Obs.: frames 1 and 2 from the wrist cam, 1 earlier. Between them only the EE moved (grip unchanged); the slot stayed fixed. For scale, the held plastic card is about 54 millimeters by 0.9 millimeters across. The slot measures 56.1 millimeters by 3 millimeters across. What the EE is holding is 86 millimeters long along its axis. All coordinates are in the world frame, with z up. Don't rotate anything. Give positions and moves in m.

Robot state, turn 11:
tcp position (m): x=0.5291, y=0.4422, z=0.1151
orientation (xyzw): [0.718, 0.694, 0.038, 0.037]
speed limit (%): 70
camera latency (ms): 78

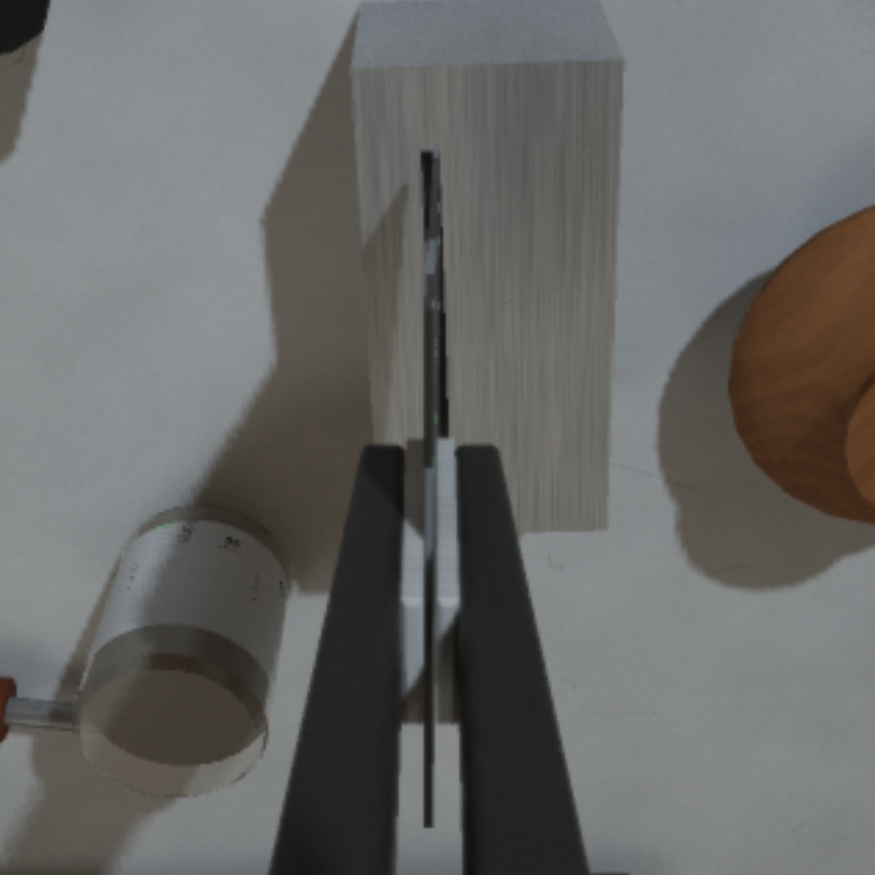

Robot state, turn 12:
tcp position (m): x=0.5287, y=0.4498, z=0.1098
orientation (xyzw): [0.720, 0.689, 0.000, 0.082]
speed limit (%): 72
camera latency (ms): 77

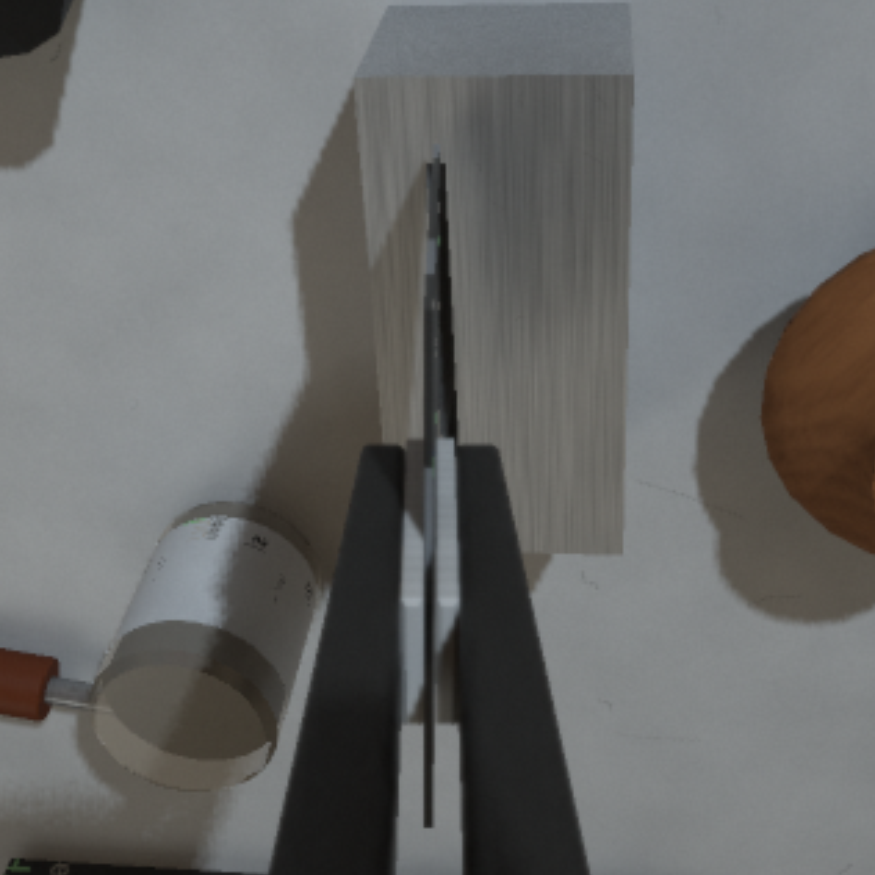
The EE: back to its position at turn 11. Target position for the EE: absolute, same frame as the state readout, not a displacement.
x=0.5291, y=0.4422, z=0.1151
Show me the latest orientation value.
[0.720, 0.689, 0.000, 0.082]
